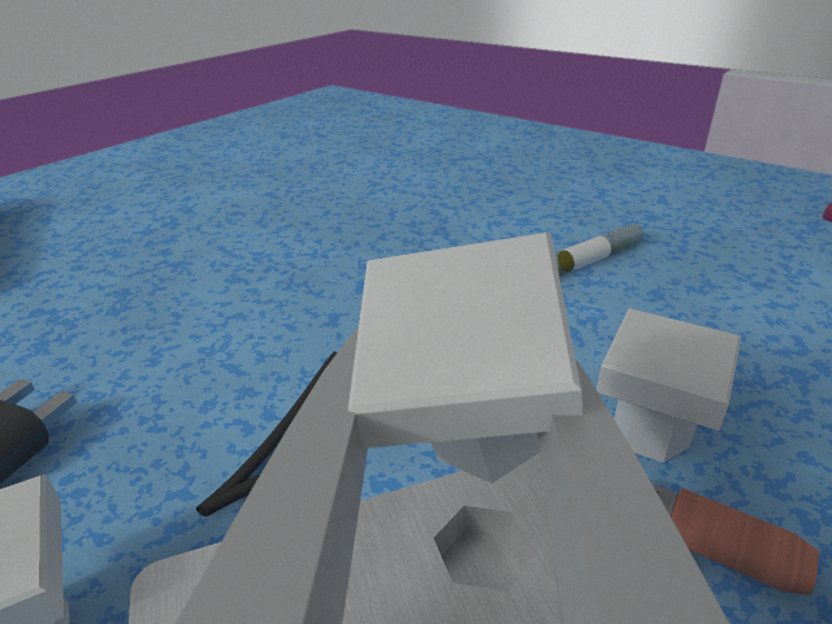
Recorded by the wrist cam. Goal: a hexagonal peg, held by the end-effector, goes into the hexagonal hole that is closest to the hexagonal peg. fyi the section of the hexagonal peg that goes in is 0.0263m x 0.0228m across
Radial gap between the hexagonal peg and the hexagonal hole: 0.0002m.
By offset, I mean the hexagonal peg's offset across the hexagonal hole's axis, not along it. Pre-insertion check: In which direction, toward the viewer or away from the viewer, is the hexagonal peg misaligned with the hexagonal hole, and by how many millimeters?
Away from the viewer, 0.9 mm

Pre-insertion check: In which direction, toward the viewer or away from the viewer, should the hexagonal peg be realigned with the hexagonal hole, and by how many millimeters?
Toward the viewer, 0.9 mm

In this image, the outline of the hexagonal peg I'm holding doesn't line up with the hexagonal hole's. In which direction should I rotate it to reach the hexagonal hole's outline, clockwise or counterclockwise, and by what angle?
Counterclockwise, 22.6°.

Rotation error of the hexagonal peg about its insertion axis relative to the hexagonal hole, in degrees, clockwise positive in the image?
+22.6

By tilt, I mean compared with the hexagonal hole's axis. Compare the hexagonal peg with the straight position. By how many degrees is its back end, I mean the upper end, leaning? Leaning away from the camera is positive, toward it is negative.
-14.4°

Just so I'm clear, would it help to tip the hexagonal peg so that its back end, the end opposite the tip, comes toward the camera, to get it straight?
No

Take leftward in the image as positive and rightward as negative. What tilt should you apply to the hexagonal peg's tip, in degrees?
9.7°

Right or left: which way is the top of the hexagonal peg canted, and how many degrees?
Left, 9.7 degrees

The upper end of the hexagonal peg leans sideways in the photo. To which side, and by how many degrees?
Left, 9.7°
